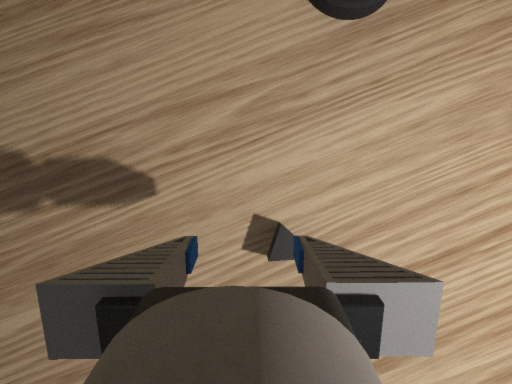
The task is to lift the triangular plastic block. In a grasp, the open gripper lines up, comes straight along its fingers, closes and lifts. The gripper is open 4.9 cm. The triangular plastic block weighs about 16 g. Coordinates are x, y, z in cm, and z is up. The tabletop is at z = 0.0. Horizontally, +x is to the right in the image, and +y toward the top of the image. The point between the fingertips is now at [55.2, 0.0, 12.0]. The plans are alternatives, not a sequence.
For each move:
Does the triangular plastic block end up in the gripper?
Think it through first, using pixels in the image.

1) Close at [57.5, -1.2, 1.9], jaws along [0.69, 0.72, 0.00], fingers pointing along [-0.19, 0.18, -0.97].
Open fingertips: [255, 265] and [295, 222]
Their height above the table: 1.9 cm
Way in: clear.
The fingers overlap it by 1.2 cm from their tips.
Width at the pads: 2.9 cm
Once gripped, the pads press on it head-on.
Weight: about 16 g
Center of mass: [287, 245]
The pads can hold that.
Answer: Yes.

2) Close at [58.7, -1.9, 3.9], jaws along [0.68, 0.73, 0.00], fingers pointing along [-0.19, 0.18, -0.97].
Open fingertips: [272, 279] and [314, 232]
Their height above the table: 3.9 cm
Way in: clear.
Between the pads: nothing. They close 0.9 cm short of it.
Answer: No.
